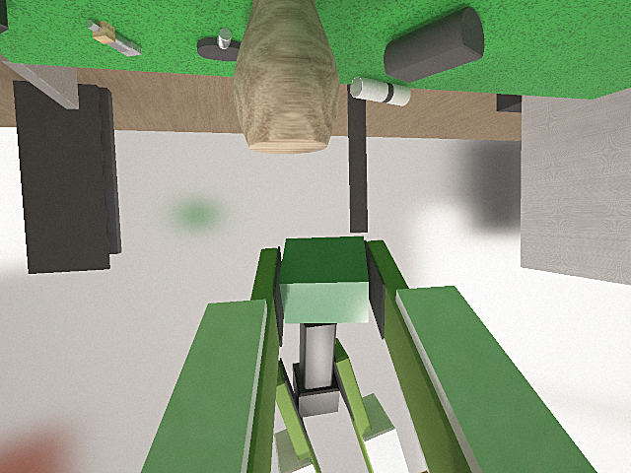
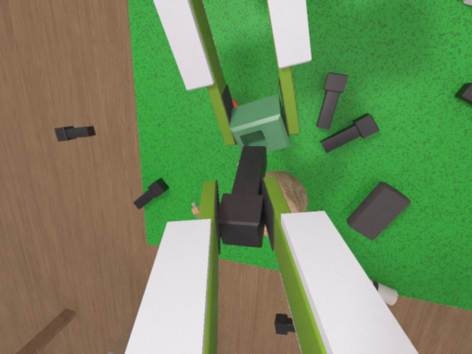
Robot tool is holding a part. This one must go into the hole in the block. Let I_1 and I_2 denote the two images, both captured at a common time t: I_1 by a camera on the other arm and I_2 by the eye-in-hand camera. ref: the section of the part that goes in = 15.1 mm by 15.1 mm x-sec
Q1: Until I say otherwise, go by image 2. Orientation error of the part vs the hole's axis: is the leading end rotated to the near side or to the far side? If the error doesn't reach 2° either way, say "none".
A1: Far side

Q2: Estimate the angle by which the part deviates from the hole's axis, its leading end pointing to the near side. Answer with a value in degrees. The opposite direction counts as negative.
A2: -4

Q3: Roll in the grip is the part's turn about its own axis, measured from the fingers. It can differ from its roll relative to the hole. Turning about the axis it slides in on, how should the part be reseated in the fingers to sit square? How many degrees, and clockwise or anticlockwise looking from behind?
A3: 5 degrees clockwise

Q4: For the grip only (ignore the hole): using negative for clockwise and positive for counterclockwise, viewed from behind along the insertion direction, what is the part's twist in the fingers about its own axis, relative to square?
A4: 5°

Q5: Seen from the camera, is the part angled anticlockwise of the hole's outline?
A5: No

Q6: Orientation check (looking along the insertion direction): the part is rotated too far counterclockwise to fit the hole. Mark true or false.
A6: False

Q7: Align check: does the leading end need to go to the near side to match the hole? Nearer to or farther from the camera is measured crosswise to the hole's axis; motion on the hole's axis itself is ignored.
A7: Yes

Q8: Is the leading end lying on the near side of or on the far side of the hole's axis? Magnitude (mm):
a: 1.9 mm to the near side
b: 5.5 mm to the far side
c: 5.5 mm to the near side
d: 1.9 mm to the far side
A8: d

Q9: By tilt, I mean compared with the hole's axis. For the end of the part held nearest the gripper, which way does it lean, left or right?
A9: left

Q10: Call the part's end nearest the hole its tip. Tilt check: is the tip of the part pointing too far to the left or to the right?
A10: right
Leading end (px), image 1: (317, 314)
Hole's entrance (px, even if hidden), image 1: (315, 301)
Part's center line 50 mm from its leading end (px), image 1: (315, 385)
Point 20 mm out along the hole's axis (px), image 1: (318, 330)
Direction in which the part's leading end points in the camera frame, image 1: [0.02, -0.86, -0.51]
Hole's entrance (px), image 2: (254, 141)
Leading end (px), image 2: (255, 155)
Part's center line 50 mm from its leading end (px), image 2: (242, 217)
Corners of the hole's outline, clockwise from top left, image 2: (239, 136), (261, 129), (268, 146), (247, 152)
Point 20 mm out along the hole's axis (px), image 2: (253, 163)
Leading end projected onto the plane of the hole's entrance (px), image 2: (255, 143)
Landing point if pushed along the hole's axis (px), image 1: (316, 297)

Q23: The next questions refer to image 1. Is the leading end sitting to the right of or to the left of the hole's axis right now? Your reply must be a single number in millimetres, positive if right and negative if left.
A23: +0.3

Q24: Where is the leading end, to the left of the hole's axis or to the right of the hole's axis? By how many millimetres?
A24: Right, 0.3 mm
